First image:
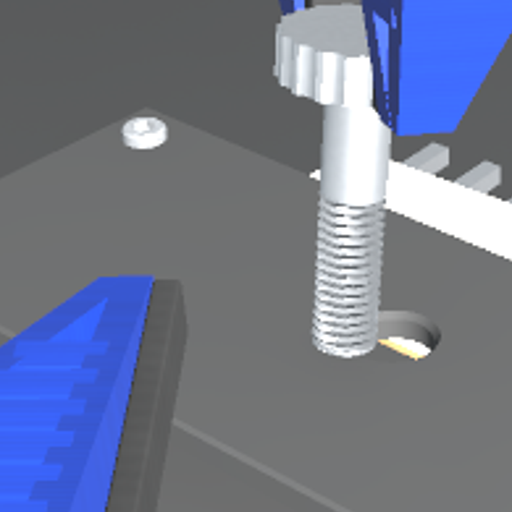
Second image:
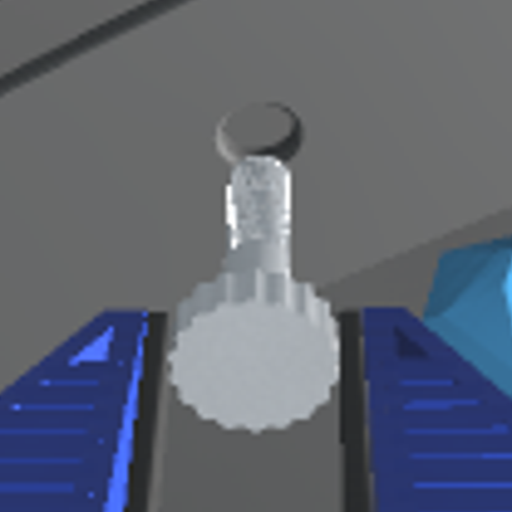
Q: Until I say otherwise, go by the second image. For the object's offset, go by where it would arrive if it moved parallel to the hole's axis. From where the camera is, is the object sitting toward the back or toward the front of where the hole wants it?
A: back

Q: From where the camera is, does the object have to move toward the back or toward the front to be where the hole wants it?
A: front

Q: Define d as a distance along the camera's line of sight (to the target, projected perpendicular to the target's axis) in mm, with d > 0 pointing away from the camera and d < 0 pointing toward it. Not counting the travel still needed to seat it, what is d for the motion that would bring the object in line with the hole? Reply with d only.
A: -4.9

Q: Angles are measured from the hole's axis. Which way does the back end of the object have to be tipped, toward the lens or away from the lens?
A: Away from the lens

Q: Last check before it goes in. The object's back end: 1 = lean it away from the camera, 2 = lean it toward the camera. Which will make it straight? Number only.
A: 1

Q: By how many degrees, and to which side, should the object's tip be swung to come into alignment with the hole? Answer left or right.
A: 4 degrees, left

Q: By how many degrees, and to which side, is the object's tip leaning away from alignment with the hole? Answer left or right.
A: 4 degrees, right

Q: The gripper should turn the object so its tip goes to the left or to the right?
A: So the tip goes to the left.
